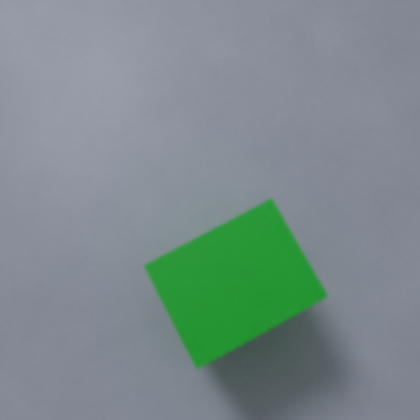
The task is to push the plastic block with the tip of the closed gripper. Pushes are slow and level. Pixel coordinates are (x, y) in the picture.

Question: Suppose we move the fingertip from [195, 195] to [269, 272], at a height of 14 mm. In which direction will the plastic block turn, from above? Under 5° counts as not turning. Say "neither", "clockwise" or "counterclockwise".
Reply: clockwise
